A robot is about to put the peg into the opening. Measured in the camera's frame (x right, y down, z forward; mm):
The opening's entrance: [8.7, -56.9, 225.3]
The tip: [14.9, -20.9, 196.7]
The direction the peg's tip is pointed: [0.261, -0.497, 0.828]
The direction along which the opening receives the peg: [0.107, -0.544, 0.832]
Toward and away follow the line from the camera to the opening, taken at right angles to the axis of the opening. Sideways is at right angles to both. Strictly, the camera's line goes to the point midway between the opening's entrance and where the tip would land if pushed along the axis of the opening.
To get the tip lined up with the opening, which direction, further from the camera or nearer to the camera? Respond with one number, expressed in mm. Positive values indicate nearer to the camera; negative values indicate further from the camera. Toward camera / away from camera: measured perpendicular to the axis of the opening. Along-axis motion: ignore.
13.2
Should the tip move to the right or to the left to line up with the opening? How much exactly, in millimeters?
12.4 mm left
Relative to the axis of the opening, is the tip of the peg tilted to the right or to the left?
Right
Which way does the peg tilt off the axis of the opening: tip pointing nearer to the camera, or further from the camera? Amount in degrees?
1 deg further
